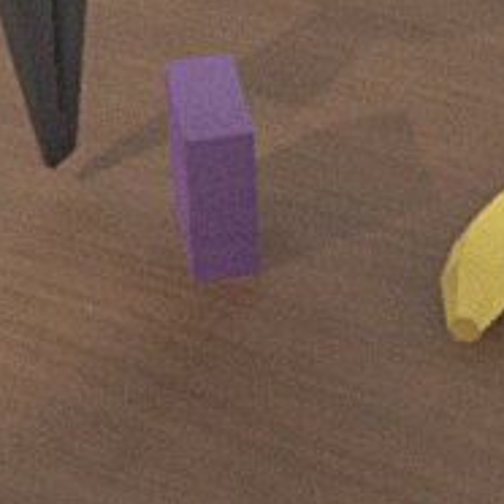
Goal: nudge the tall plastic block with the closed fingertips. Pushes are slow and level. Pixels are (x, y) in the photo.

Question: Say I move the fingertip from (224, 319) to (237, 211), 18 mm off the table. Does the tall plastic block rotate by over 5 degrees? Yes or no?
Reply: Yes
